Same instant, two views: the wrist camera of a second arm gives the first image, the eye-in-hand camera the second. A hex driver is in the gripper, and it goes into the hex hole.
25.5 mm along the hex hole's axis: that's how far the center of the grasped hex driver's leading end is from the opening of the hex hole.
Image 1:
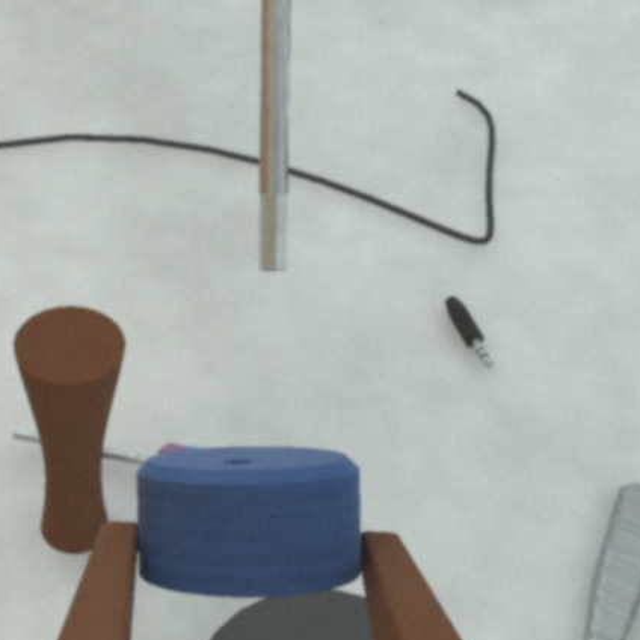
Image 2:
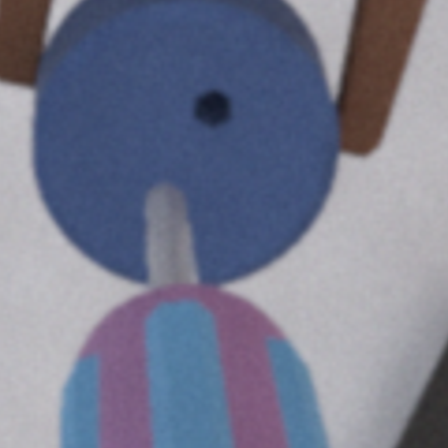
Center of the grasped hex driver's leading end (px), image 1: (272, 270)
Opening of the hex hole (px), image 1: (237, 461)
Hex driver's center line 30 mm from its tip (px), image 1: (275, 35)
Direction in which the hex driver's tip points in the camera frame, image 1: [0.01, 0.98, 0.19]
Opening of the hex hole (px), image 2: (213, 108)
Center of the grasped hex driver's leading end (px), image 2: (164, 202)
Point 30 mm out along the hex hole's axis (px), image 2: (226, 220)
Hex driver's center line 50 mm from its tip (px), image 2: (183, 375)
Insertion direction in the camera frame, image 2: [0.02, -0.40, 0.92]
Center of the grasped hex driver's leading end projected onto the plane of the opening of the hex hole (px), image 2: (158, 108)
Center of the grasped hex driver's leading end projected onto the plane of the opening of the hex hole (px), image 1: (275, 460)
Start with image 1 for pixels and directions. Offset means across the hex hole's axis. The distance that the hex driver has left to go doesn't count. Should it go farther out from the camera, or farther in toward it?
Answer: Farther in toward the camera, 1.4 mm.
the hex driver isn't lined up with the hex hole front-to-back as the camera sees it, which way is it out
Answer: back, away from the camera
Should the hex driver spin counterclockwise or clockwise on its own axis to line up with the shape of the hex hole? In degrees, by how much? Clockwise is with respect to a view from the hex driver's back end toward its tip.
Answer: Clockwise, 2 degrees
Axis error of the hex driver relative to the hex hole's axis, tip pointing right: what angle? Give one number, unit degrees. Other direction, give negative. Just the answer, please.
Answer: -2
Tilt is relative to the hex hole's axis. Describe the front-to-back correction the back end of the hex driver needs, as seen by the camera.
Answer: Leaning away from the camera
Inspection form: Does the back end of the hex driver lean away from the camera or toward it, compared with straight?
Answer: The back end leans 7° toward the camera.
